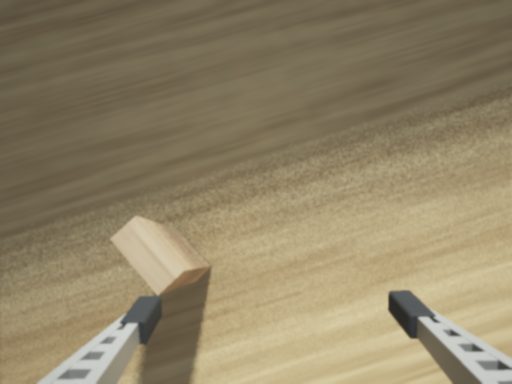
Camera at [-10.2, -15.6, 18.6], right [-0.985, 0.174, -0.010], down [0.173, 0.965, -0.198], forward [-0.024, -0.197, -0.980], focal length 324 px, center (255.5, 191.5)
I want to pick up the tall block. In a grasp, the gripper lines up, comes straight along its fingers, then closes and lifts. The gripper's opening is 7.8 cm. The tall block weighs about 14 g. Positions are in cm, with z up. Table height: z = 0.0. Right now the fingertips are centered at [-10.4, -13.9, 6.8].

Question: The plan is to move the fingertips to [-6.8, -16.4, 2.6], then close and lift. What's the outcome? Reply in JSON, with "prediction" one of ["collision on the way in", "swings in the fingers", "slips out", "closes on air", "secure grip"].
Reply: {"prediction": "secure grip"}
